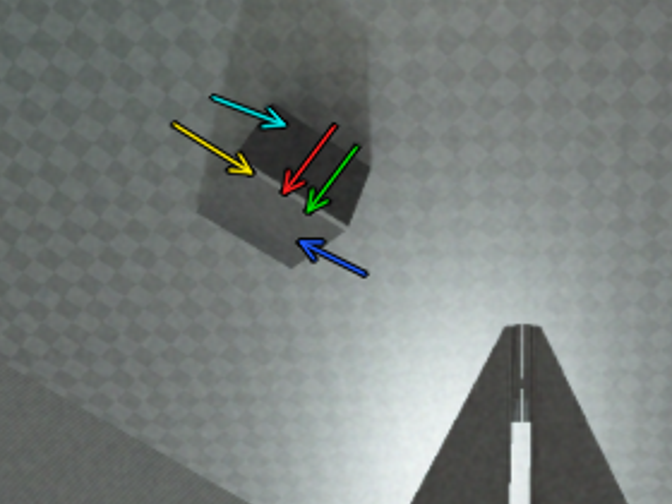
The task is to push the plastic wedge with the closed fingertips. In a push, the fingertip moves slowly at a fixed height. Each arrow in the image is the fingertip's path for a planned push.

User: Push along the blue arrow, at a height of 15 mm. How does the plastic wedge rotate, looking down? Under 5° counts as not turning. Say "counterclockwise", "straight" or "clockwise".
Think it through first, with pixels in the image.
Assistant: The push goes from [364, 274] to [301, 242].
In the image, it goes mostly left.
The center of mass is at [284, 192].
The push's line passes below the center of mass.
Pushing left, below the center of mass, turns it clockwise.
Answer: clockwise
